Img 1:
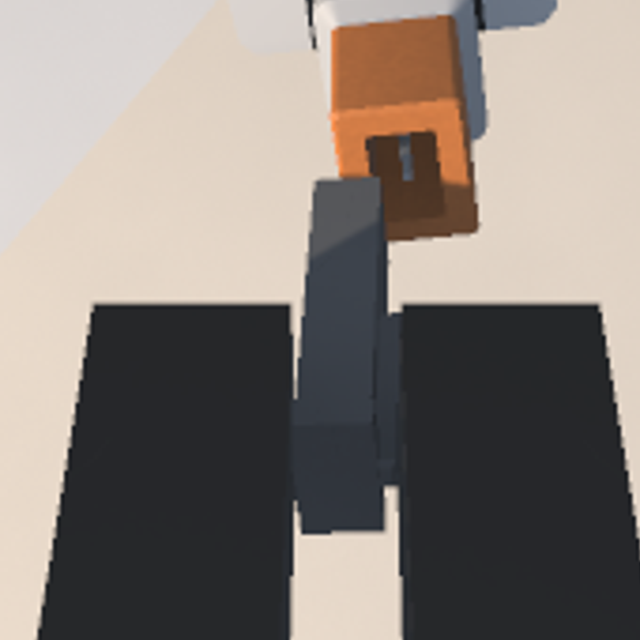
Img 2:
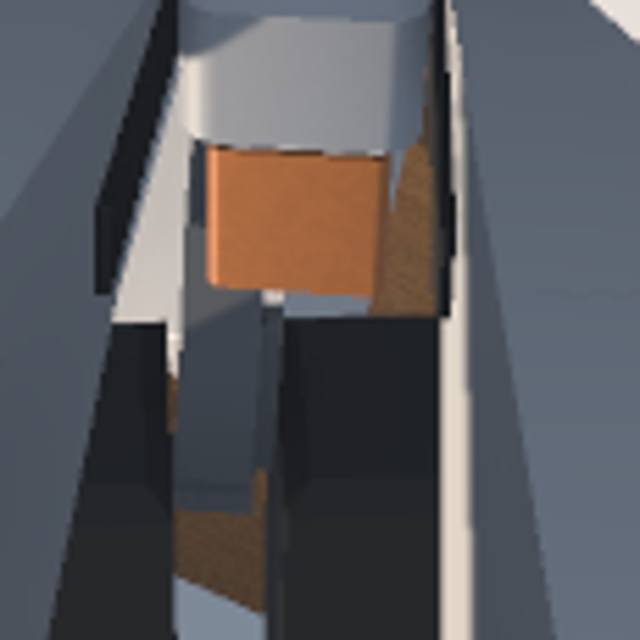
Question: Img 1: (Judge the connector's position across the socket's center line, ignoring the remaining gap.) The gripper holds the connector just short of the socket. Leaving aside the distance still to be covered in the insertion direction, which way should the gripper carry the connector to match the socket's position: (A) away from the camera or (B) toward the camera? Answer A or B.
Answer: B

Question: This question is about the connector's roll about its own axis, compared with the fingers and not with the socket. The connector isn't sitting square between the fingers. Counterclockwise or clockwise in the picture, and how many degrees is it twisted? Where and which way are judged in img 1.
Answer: Counterclockwise, 5°

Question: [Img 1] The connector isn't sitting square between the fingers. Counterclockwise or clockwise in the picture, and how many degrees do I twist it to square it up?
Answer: Clockwise, 5°

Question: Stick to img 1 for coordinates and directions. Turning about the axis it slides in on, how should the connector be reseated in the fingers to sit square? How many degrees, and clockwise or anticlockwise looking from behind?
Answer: 5 degrees clockwise

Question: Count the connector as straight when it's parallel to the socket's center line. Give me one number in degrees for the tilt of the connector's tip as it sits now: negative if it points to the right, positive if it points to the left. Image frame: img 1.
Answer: -2°

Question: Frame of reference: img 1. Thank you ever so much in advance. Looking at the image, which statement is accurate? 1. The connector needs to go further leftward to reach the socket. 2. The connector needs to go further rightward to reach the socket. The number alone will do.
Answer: 2

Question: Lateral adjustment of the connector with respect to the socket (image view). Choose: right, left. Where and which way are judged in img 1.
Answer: Right

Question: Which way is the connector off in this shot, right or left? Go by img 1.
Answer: It's off to the left.
